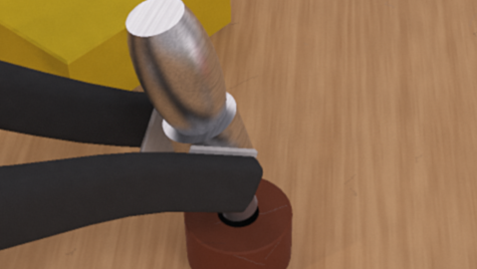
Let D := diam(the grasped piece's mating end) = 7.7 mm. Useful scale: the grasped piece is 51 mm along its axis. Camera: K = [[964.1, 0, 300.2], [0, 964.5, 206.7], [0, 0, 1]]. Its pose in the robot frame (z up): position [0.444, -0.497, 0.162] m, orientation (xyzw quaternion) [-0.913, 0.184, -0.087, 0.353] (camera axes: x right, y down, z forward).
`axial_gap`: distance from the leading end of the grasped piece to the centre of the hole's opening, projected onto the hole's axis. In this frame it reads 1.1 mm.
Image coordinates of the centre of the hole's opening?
(238, 211)

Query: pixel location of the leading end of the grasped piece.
(240, 207)

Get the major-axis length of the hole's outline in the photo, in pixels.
42

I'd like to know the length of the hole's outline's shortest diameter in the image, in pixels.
31

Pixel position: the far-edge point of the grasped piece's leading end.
(239, 193)

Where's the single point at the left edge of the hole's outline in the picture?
(217, 212)

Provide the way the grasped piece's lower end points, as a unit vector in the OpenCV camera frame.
[0.23, 0.63, 0.74]

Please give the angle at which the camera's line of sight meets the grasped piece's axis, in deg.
44

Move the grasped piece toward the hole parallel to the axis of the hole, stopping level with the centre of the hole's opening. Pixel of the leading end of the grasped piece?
(240, 211)

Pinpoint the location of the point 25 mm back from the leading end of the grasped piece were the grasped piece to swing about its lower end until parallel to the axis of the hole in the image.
(237, 117)

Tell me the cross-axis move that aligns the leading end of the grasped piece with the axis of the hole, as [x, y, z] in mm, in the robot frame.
[-0.5, 0.0, 0.0]

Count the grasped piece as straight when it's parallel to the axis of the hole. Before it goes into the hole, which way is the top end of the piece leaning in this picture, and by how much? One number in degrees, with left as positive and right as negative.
15°

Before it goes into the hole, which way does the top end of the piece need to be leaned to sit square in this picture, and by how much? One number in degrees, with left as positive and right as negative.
-15°

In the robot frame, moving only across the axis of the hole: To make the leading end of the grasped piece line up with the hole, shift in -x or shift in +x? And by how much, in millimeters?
0.5 mm -x

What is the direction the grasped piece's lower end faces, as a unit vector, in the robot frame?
[0.25, -0.07, -0.96]

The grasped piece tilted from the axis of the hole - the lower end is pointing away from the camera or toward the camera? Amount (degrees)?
1° away

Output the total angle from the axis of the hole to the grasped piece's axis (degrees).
15
